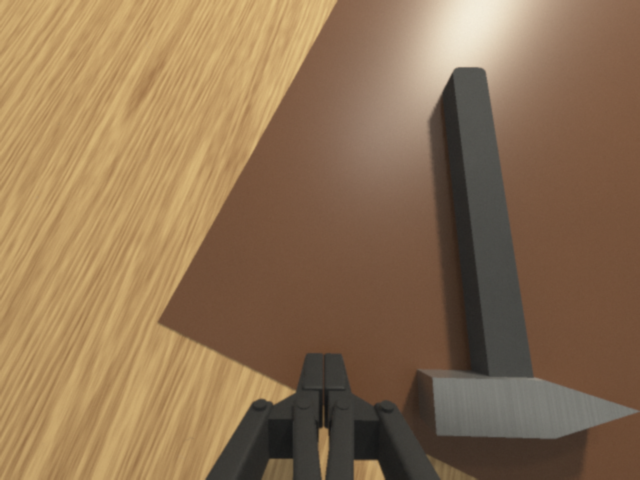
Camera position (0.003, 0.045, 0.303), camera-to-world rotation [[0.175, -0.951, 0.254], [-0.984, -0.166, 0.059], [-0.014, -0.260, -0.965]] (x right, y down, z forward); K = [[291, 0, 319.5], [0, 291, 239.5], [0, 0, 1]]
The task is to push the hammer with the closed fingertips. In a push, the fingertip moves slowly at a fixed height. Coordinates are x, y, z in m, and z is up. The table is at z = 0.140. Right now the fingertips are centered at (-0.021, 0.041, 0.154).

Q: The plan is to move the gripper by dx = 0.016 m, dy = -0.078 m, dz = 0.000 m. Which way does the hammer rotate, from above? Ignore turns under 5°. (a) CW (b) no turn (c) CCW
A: b

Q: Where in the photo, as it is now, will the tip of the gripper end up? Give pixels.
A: (492, 366)
